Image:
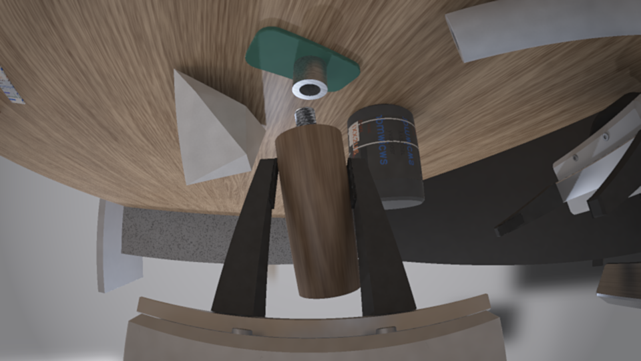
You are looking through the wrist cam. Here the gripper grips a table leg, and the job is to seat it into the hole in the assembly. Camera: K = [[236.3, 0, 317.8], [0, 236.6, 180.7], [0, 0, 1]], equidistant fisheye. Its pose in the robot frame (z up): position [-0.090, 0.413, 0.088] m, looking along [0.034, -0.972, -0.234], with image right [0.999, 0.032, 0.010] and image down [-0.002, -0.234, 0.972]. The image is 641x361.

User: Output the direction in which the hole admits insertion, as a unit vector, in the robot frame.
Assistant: [0.00, 0.00, -1.00]
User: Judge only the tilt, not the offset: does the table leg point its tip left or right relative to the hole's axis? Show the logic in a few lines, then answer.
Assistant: Tip at (304, 111)
50 mm back along its center line: (319, 215)
If it were straight, that would be at (303, 216)
The difference has a component of 15.4 px right
At about 2.37 px/mm, that's 15.4 / 2.37 = 6.5 mm
Its back end leans asin(6.5 / 50) = 7° that way, so its tip points left
So: left
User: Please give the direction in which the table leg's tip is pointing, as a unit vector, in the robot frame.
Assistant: [-0.13, 0.01, -0.99]
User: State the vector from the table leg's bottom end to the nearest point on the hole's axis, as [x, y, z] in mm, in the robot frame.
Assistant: [2.5, 0.2, 0.0]
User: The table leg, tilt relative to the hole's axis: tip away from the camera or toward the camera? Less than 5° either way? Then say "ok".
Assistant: ok
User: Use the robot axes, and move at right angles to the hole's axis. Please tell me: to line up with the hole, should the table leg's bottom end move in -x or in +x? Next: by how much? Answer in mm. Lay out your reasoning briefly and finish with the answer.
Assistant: Move right ≈ 2.5 mm, along [1.00, -0.02, 0.00]
Move away from the camera ≈ -0.2 mm, along [-0.02, -1.00, 0.00]
x: 2.5 × 1.0 + -0.2 × -0.02 = 2.5 mm
So: +x, 2.5 mm
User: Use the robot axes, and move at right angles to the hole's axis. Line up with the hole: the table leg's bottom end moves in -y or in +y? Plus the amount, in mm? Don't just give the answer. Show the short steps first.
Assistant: Move right ≈ 2.5 mm, along [1.00, -0.02, 0.00]
Move away from the camera ≈ -0.2 mm, along [-0.02, -1.00, 0.00]
y: 2.5 × -0.02 + -0.2 × -1.0 = 0.2 mm
So: +y, 0.2 mm
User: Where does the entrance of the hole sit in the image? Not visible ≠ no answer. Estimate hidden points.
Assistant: (309, 90)
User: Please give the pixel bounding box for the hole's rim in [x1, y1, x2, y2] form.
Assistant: [299, 83, 320, 96]
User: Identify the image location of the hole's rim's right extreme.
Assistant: (320, 90)
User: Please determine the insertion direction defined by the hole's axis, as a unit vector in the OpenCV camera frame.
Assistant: [-0.01, -0.97, 0.23]
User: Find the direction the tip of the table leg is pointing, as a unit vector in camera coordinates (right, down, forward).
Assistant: [-0.14, -0.97, 0.22]
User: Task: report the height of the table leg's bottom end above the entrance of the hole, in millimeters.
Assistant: 12.5 mm
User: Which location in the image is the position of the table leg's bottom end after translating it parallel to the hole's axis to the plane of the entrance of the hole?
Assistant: (304, 90)
